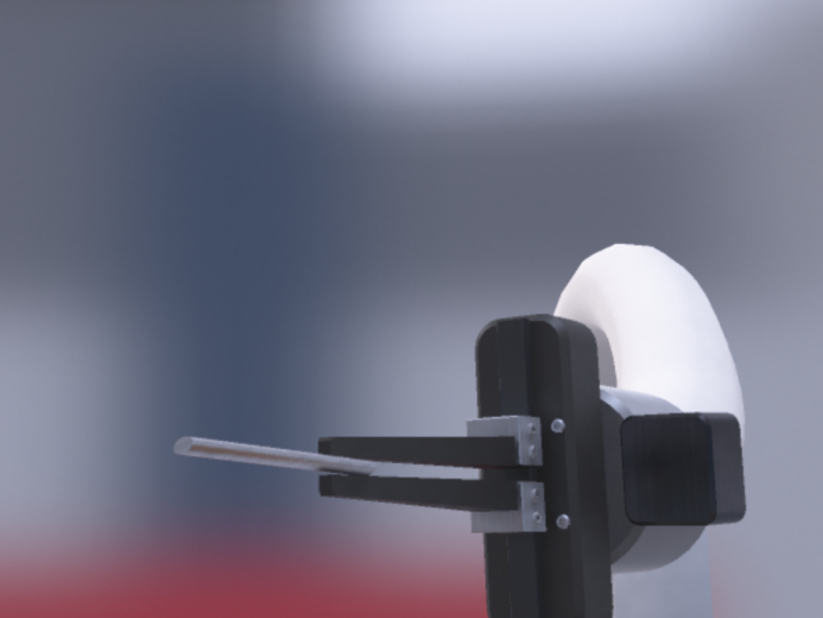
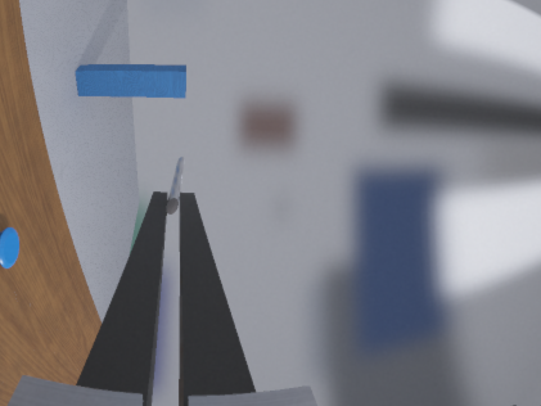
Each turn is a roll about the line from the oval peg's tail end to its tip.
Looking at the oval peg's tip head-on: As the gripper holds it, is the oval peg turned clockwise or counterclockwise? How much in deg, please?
19° counterclockwise
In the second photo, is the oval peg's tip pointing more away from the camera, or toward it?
Away
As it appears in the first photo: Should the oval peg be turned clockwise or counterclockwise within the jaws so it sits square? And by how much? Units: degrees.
19° clockwise
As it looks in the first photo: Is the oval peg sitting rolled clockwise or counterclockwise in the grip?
Counterclockwise
